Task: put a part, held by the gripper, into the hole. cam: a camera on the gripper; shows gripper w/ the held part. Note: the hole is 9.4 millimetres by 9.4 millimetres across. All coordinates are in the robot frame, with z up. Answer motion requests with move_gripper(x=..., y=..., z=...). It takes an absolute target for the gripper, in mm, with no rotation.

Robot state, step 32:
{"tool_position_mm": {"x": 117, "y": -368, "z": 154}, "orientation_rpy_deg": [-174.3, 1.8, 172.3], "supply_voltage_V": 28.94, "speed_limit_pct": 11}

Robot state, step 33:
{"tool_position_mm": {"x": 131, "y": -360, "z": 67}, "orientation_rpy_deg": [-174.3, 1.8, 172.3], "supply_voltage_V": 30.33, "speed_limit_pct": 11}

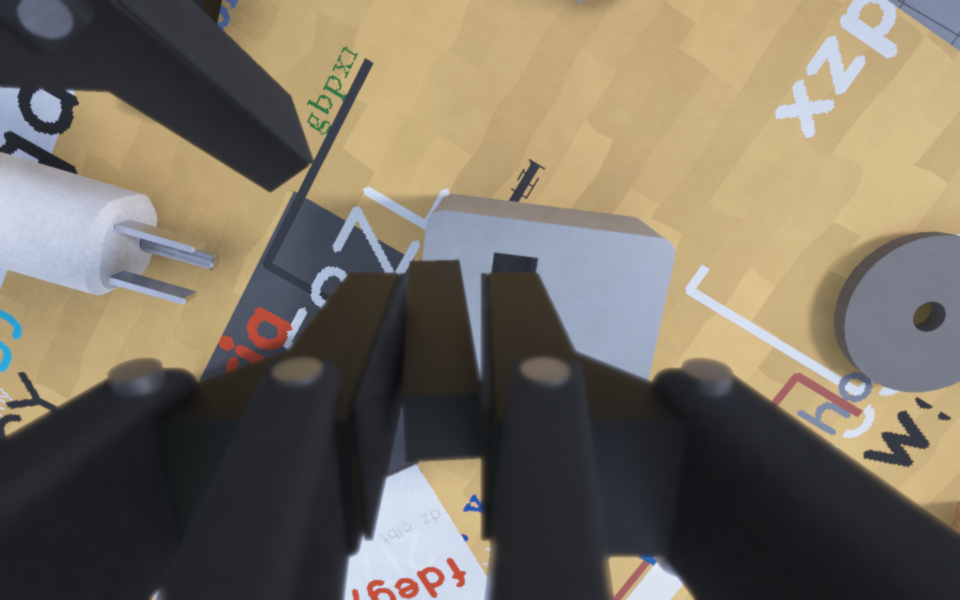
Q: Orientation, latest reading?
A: [-174.3, 1.8, 172.3]
